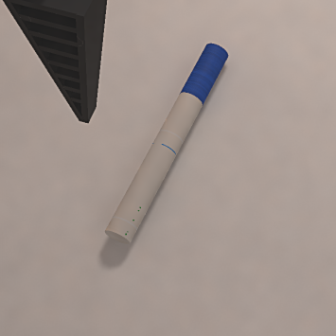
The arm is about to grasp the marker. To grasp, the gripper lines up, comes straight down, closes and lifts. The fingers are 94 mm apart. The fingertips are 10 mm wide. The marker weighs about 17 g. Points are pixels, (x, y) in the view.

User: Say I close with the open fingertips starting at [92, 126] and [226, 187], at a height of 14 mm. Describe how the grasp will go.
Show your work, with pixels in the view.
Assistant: Way in: clear.
The fingers overlap it by 2 mm from their tips.
They meet a corner or a slope.
That's too steep for friction to hold.
Answer: It slips out of the fingers as they lift.
